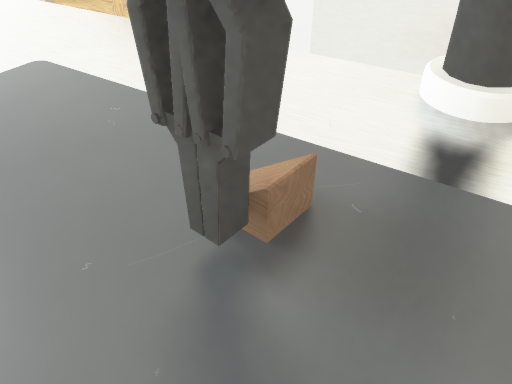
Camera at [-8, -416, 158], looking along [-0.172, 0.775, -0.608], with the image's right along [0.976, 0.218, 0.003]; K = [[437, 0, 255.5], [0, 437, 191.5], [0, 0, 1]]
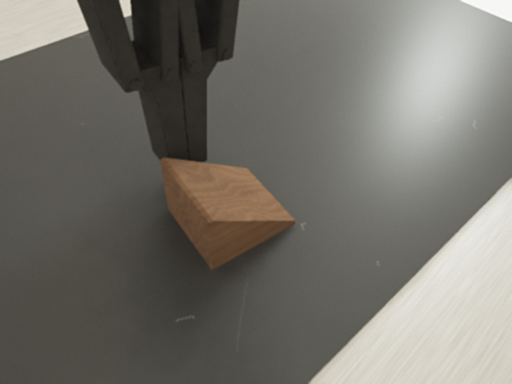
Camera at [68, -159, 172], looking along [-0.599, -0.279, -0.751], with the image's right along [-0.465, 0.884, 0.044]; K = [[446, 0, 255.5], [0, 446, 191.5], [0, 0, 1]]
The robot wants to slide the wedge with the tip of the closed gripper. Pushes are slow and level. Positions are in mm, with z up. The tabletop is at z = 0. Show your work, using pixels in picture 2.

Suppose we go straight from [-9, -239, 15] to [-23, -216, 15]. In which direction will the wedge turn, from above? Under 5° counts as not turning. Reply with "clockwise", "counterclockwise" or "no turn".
Center of mass: [219, 206]
Path: [156, 246] to [221, 244]
Looking along the push, its line passes 24 mm right of the center of mass.
Pushing on the right turns it counterclockwise.
Answer: counterclockwise
